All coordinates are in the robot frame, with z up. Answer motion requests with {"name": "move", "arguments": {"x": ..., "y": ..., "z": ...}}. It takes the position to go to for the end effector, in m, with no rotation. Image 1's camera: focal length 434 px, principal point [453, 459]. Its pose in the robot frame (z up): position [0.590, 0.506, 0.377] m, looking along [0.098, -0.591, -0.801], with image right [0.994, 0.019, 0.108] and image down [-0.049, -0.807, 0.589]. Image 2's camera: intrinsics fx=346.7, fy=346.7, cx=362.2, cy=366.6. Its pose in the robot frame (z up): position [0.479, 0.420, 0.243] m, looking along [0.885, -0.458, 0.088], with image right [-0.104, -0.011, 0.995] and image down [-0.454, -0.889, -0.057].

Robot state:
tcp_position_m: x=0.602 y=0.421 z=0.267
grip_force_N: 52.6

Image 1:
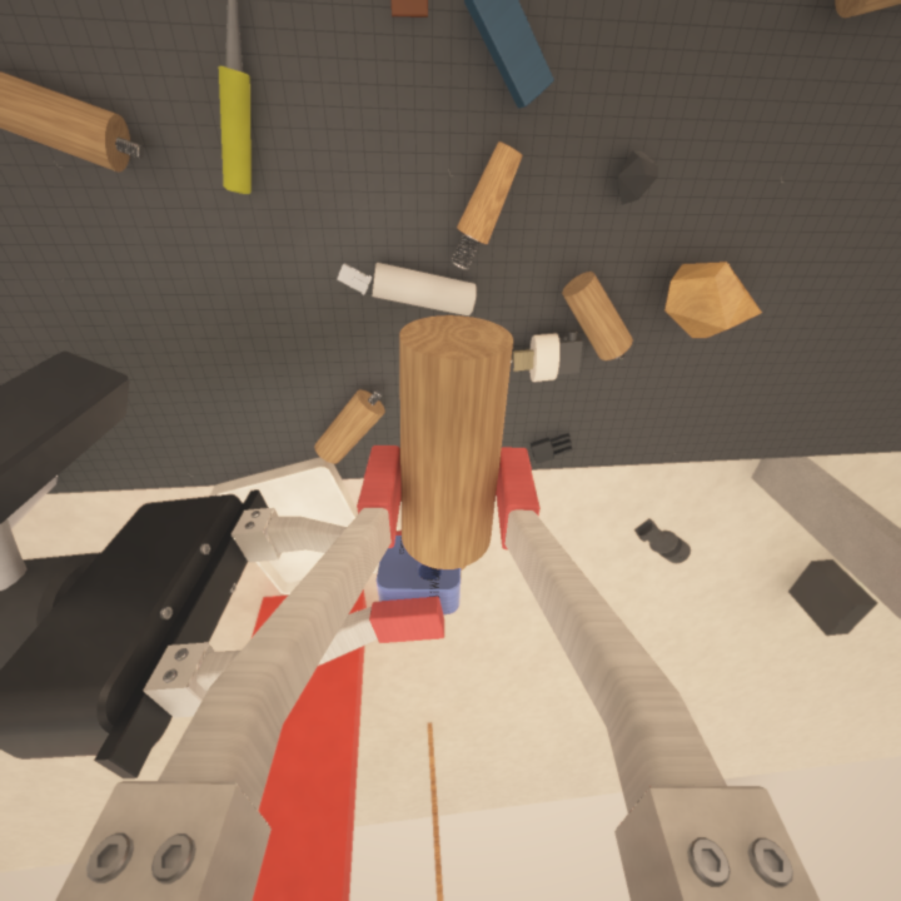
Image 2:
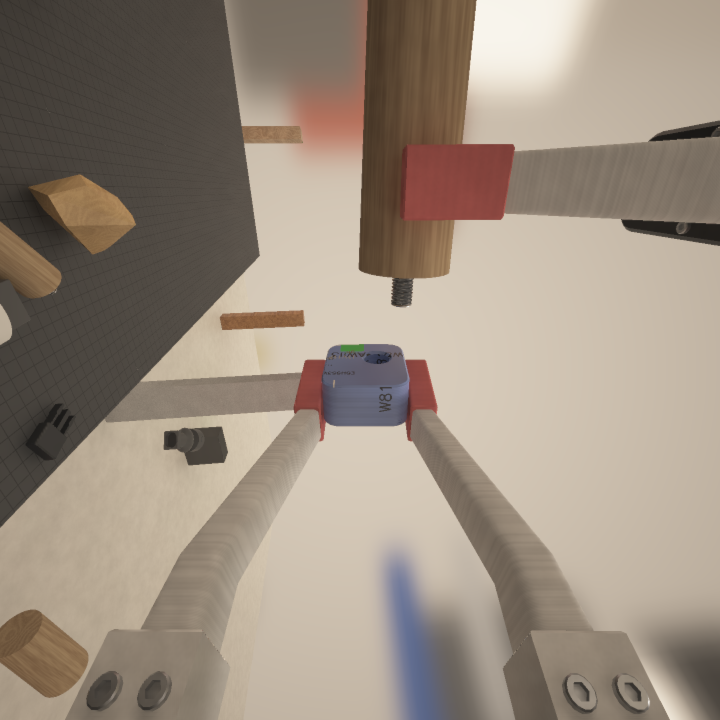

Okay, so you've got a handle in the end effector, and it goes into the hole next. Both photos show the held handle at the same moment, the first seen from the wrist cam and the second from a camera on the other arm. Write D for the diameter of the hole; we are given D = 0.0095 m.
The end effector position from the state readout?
x=0.602 y=0.421 z=0.267
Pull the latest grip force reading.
52.6 N
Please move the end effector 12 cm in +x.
{"name": "move", "arguments": {"x": 0.722, "y": 0.421, "z": 0.267}}
